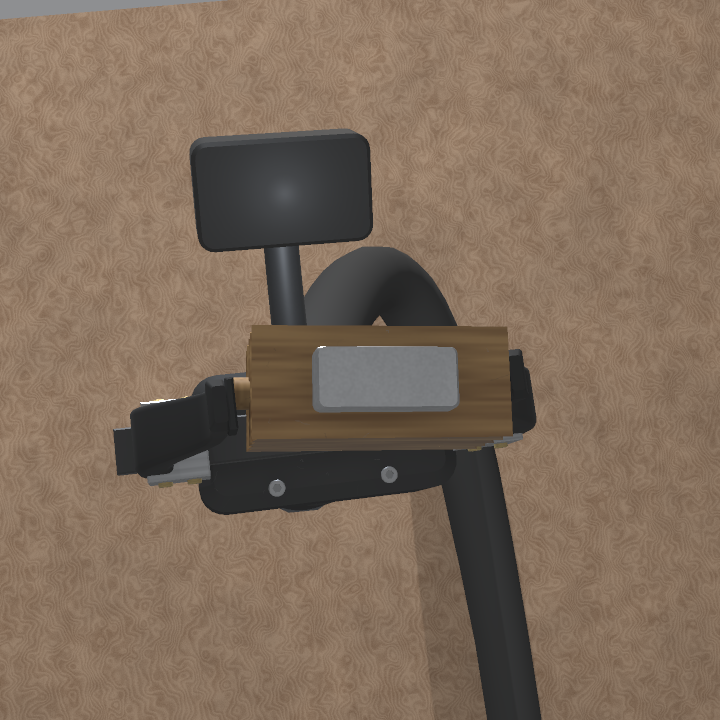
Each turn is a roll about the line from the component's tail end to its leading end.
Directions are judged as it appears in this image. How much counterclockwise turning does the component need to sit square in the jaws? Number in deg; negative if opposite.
6

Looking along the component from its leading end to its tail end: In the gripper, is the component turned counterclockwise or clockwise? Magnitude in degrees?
6° clockwise
